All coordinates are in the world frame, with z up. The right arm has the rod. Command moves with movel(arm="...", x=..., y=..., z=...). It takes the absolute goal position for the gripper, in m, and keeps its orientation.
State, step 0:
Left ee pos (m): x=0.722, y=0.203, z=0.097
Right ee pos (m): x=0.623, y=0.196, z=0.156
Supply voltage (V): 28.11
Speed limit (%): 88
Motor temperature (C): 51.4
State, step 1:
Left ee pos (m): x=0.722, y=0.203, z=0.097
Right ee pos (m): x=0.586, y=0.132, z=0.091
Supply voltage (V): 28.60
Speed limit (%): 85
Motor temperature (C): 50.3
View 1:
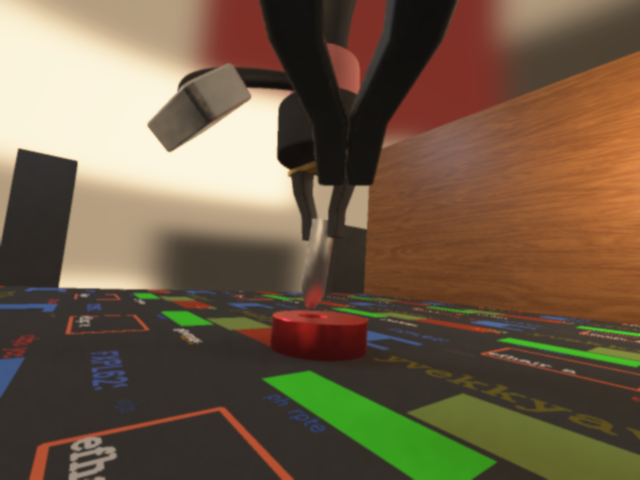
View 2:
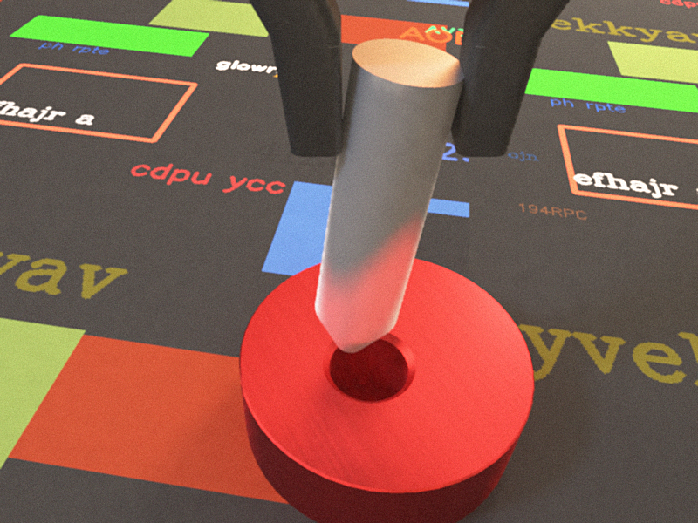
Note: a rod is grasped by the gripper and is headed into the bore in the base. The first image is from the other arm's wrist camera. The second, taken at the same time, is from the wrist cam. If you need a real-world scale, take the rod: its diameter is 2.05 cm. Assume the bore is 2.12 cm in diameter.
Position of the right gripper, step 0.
x=0.623, y=0.196, z=0.156

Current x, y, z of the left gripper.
x=0.722, y=0.203, z=0.097

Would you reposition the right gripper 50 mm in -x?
movel(arm="right", x=0.536, y=0.132, z=0.091)
